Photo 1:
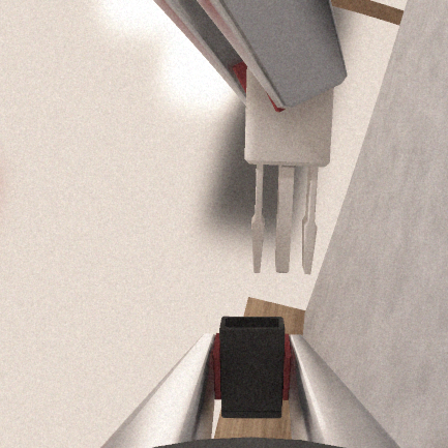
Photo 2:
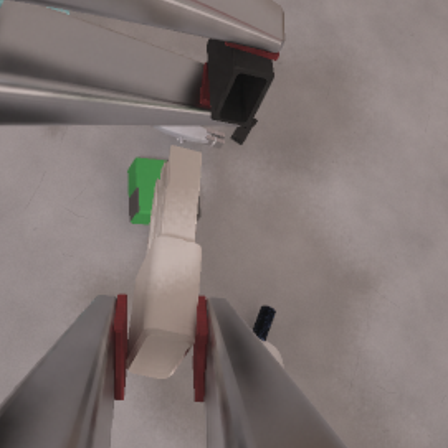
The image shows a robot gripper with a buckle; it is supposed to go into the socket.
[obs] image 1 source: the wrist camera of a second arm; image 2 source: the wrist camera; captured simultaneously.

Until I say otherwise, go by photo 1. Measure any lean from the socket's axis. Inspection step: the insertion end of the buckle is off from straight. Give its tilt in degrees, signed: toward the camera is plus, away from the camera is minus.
-5°

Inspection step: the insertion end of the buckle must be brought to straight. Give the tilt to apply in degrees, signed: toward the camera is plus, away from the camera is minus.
5°

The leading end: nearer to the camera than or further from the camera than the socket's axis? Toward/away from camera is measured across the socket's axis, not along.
nearer

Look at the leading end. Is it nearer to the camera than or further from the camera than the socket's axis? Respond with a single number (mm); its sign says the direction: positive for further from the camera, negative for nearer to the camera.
-14.9

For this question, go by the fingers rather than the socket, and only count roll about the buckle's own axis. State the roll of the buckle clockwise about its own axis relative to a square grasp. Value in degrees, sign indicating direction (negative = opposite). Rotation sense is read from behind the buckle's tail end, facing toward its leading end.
+15

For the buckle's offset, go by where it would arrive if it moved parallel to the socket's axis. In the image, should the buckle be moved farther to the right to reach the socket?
No

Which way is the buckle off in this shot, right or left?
It's off to the right.

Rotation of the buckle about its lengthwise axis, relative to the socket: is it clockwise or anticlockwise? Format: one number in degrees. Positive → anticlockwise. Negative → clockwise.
0

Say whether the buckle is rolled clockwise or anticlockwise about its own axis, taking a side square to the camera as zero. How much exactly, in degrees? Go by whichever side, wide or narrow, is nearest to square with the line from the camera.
anticlockwise, 4 degrees
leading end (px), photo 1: [281, 268]
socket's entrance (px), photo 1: [252, 322]
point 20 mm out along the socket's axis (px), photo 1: [252, 258]
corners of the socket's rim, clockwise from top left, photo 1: [225, 317], [278, 317], [280, 327], [224, 327]
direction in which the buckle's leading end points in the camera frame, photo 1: [-0.03, 0.91, 0.42]
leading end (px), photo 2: [178, 168]
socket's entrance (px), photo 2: [242, 98]
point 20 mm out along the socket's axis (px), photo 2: [248, 156]
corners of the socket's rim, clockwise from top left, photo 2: [238, 72], [268, 79], [245, 123], [217, 117]
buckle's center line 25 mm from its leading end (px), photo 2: [169, 253]
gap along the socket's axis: 21.0 mm
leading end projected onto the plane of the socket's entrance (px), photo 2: [177, 107]
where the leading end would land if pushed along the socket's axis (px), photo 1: [279, 343]

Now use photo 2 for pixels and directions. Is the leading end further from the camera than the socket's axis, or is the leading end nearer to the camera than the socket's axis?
further

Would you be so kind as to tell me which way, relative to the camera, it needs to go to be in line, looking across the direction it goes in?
Toward the camera

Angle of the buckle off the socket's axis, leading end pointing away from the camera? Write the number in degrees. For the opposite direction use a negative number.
+1

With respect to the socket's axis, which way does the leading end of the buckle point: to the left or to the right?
right
